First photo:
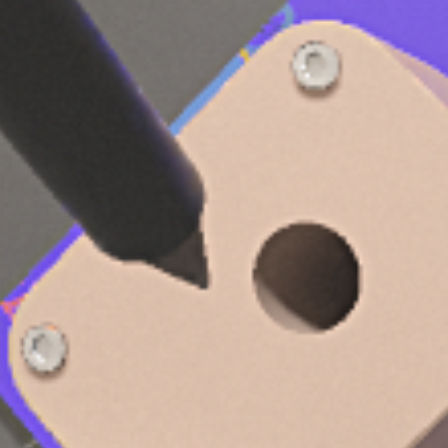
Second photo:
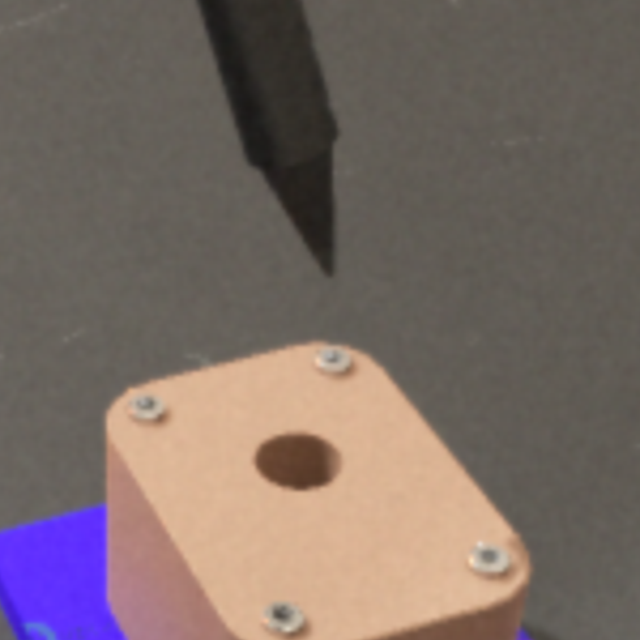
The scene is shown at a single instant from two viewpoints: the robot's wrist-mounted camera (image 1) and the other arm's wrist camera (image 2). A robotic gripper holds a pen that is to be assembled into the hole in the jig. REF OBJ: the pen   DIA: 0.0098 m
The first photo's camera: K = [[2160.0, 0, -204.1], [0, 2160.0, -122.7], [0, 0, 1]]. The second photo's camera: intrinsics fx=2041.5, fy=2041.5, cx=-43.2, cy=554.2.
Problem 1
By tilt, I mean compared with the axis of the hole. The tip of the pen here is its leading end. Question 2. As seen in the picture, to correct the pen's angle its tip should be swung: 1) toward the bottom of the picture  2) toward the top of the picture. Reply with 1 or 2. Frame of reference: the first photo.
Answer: 2
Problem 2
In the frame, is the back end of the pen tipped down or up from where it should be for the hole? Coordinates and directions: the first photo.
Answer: up
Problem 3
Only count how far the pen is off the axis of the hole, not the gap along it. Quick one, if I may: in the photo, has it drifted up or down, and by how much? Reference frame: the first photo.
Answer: Down, 1.9 mm
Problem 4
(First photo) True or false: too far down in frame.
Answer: True
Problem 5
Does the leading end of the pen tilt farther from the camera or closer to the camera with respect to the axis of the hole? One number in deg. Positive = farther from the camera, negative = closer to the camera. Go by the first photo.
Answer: -2
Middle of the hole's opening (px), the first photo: (306, 277)
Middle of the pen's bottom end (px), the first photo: (204, 283)
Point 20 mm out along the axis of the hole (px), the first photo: (234, 265)
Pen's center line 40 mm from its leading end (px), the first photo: (26, 51)
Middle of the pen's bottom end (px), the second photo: (330, 275)
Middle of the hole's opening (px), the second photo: (298, 461)
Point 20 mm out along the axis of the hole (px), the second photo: (310, 320)
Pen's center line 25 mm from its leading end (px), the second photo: (266, 60)
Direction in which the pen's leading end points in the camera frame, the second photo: [0.35, 0.79, 0.50]
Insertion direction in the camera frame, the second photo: [0.05, 0.73, 0.68]
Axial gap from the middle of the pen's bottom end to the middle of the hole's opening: 26.6 mm
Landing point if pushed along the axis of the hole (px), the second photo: (313, 466)
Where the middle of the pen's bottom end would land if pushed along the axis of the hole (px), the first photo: (304, 298)
